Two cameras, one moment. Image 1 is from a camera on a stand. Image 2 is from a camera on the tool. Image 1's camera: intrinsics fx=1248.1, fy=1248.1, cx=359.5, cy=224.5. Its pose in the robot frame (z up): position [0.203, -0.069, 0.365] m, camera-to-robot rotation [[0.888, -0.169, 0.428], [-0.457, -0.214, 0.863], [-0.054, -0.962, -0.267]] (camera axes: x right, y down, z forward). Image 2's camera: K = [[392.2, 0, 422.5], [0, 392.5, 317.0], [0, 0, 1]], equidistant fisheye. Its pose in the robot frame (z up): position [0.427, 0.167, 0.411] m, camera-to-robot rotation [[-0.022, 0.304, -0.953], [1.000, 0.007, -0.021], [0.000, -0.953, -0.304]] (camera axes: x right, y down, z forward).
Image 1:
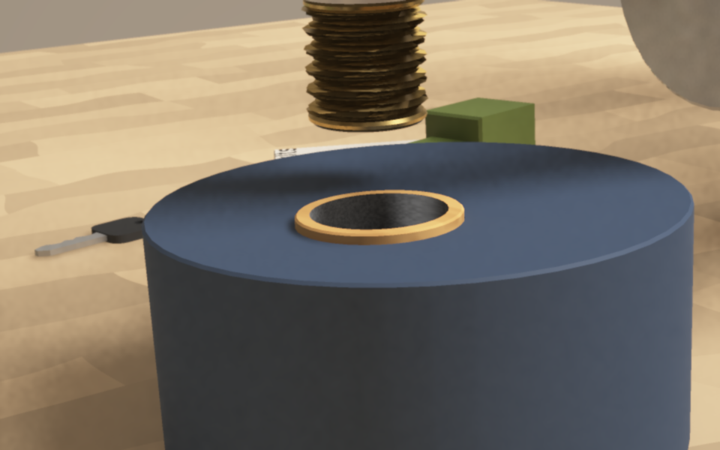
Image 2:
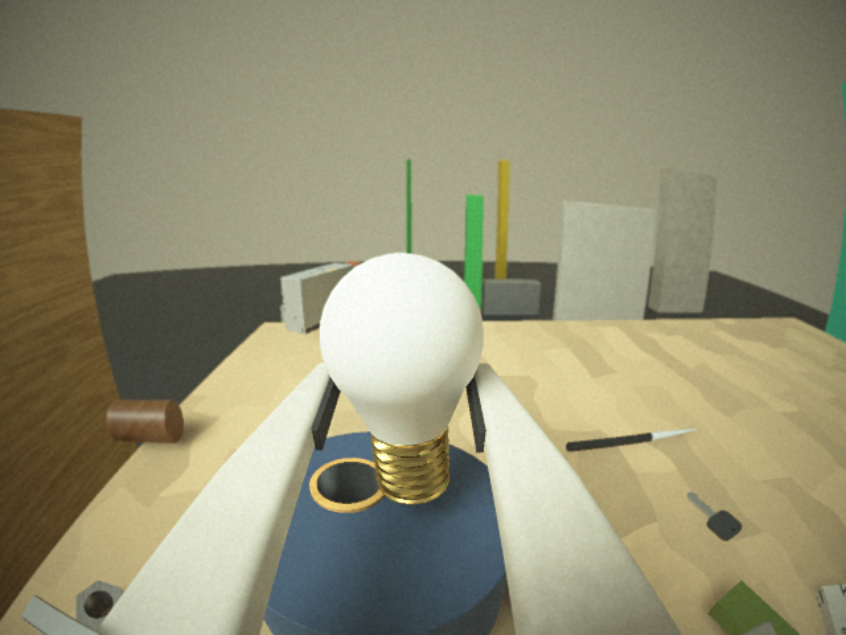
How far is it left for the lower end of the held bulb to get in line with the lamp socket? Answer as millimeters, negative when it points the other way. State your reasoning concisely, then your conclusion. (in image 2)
Lower end at (413, 481), lamp socket at (348, 481)
Gap along the axis ≈ 12.2 mm
Pushed straight in, it lands at (414, 505)
Its miss has a component of 63.0 px right
Scale that way ≈ 2.58 px/mm
Offset = 63.0 / 2.58 = 24.4 mm
Final answer: 24.4

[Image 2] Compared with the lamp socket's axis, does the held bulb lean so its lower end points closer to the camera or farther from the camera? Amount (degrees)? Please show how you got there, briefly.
Lower end at (413, 481)
50 mm back along its center line: (403, 353)
If it were straight, that would be at (411, 353)
The difference has a component of 0.8 px farther from the camera
At about 1.35 px/mm, that's 0.8 / 1.35 = 0.6 mm
Its upper end leans asin(0.6 / 50) = 1° that way, so its lower end points closer to the camera
Final answer: Closer, 1°

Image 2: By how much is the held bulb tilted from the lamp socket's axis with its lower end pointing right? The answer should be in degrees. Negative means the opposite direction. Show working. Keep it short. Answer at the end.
Lower end at (413, 481)
50 mm back along its center line: (403, 353)
If it were straight, that would be at (411, 353)
The difference has a component of 8.6 px left
At about 3.37 px/mm, that's 8.6 / 3.37 = 2.6 mm
Its upper end leans asin(2.6 / 50) = 3° that way, so its lower end points right
Final answer: 3

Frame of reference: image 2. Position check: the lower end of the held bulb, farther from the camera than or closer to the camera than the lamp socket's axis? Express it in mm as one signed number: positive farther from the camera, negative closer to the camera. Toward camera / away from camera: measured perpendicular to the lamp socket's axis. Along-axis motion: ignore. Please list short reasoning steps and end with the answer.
Image 2: lower end at (413, 481), lamp socket at (348, 481)
Image 1: lower end at (367, 118), lamp socket at (379, 210)
Let g be the gap along the axis, d the offset away from image 2's camera, and s the offset to the right in image 2
s ≈ 24.4 mm
In image 2 it looks -3.2 mm out along the axis: 0.75 g + 0.65 d - 0.06 s = -3.2
In image 1 it looks 19.4 mm out along the axis: 0.97 g - 0.15 d + 0.21 s = 19.4
Solving: g = 12.1 mm, d = -16.7 mm
Final answer: -16.7
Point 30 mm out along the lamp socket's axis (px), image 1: (370, 53)
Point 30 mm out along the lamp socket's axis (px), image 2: (341, 420)
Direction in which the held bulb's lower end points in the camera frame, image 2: [0.05, 0.95, 0.30]
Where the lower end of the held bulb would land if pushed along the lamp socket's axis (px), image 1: (370, 175)
